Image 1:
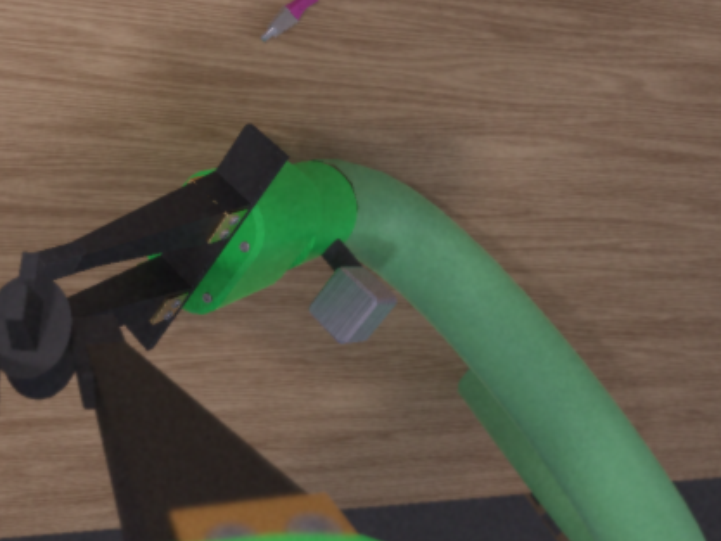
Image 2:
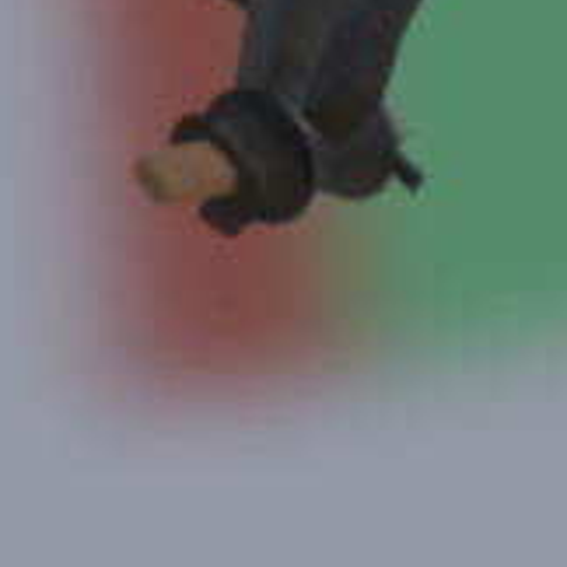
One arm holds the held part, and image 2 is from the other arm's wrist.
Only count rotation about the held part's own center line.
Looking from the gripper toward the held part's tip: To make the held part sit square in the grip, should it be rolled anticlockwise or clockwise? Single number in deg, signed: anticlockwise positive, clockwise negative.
12

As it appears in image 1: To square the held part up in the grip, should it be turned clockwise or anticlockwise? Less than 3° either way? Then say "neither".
anticlockwise

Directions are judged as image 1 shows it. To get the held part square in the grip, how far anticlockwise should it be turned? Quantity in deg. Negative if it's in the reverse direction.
12

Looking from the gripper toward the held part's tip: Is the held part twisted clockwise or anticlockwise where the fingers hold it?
clockwise
